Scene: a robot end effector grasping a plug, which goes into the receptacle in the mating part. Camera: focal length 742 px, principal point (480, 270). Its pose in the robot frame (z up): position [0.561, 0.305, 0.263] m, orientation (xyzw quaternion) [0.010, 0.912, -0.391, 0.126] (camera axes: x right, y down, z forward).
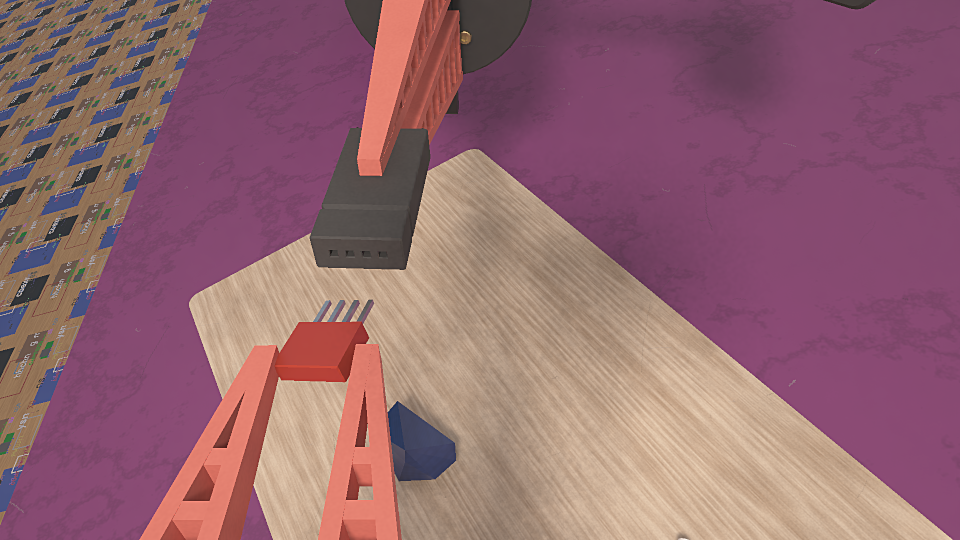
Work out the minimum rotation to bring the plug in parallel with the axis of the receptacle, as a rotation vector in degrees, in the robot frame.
[-5, 0, 10]

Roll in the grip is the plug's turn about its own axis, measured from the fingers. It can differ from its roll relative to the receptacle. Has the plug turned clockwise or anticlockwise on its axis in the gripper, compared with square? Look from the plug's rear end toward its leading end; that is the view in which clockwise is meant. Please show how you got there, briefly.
Across its leading end, its midline runs from (326, 302) to (373, 301)
Square in the fingers, that would run from (325, 297) to (375, 305)
So it's rolled about 13° anticlockwise
Final answer: anticlockwise

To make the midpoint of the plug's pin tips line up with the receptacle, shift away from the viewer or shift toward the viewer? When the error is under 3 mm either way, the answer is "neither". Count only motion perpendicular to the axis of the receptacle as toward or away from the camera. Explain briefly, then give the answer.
Leading end at (349, 301), receptacle at (358, 254)
Gap along the axis ≈ 5.2 mm
Pushed straight in, it lands at (354, 284)
Its miss has a component of 30.1 px away from the viewer
Scale that way ≈ 3.23 px/mm
Offset = 30.1 / 3.23 = 9.3 mm
Final answer: toward

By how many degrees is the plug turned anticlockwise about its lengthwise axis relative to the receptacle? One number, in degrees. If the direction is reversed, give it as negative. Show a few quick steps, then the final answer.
Across its leading end, its midline runs from (326, 302) to (373, 301)
Matched to the receptacle, that would run from (325, 297) to (375, 306)
So it's rolled about 13° anticlockwise
Final answer: 13

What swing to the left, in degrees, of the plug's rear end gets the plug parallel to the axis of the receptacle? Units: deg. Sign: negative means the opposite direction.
-11

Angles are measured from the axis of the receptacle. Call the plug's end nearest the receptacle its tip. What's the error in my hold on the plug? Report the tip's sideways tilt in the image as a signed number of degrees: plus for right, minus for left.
11°

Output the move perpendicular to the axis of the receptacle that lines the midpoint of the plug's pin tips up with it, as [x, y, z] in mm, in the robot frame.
[-3.9, 0.0, 8.5]

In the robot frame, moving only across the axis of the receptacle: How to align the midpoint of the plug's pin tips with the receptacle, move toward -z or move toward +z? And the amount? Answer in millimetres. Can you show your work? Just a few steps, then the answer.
Move to the right ≈ -1.1 mm, along [-0.85, 0.00, -0.52]
Move away from the viewer ≈ -9.3 mm, along [0.52, 0.00, -0.85]
z: -1.1 × -0.52 + -9.3 × -0.85 = 8.5 mm
Final answer: +z, 8.5 mm

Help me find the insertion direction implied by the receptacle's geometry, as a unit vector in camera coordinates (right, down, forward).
[0.08, -0.69, 0.72]

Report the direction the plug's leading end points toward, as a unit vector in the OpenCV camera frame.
[0.26, -0.64, 0.72]
